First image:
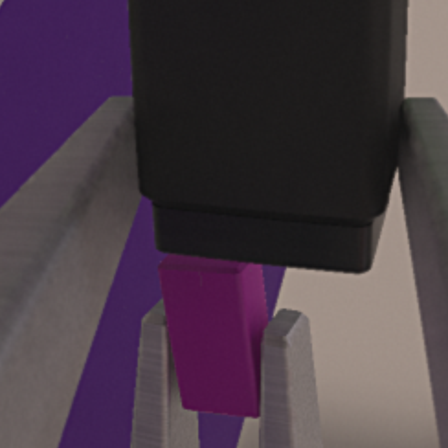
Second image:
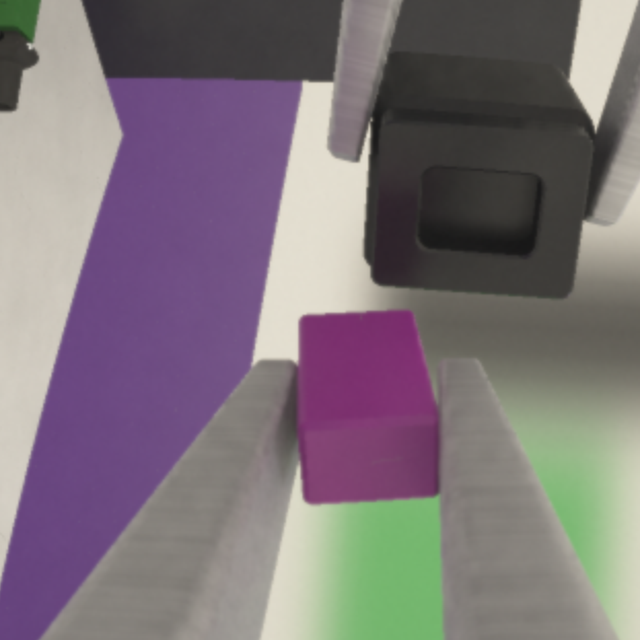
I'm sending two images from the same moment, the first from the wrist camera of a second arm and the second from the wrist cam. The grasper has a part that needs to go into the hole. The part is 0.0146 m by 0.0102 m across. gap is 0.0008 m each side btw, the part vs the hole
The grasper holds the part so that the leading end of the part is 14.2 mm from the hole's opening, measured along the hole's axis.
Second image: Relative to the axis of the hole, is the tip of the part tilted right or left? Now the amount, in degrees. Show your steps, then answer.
Tip at x=357, y=346
20 mm back along its center line: x=366, y=422
If it were straight, that would be at x=346, y=430
The difference has a component of 19.6 px right
At about 9.07 px/mm, that's 19.6 / 9.07 = 2.2 mm
Its tail end leans asin(2.2 / 20) = 6° that way, so its tip points left
Answer: left, 6°
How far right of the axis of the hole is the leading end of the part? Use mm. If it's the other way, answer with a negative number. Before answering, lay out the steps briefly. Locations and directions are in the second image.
Tip at x=357, y=346, hole at x=480, y=213
Gap along the axis ≈ 14.2 mm
Pushed straight in, it lands at x=363, y=298
Its miss has a component of 116.2 px left
Scale that way ≈ 7.29 px/mm
Offset = 116.2 / 7.29 = 15.9 mm
Answer: -15.9
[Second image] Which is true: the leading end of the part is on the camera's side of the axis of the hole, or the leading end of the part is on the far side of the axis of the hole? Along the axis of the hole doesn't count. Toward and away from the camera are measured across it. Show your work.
The second image: tip at x=357, y=346, hole at x=480, y=213
The first image: tip at x=208, y=253, hole at x=278, y=223
Let g be the gap along the axis, d the offset away from the second image's camera, and s the offset to the right in the second image
s ≈ -15.9 mm
In the second image it looks 14.4 mm out along the axis: 0.35 g + 0.92 d + 0.15 s = 14.4
In the first image it looks 4.9 mm out along the axis: 0.89 g - 0.44 d + 0.14 s = 4.9
Solving: g = 14.3 mm, d = 12.8 mm
Answer: far side
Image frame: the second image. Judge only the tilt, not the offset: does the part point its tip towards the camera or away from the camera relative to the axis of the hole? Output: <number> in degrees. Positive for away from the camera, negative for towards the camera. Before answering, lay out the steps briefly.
If it were straight, the part would be seen about 28° from end-on
It's seen about 25° from end-on
Its tail end leans 28 - 25 = 3° towards the camera, so its tip points away from the camera
Answer: 3
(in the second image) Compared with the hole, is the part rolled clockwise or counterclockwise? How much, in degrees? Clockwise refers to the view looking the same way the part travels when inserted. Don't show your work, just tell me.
counterclockwise, 5°
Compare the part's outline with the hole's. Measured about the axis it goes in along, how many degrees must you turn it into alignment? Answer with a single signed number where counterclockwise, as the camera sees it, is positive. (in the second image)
-5 degrees
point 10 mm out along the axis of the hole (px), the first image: x=279, y=285
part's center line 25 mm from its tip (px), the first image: x=227, y=383
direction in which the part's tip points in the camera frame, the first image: [-0.09, -0.97, -0.21]
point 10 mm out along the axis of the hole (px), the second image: x=484, y=241
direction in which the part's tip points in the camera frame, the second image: [-0.09, -0.38, 0.92]
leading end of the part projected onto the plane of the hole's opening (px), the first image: x=204, y=173
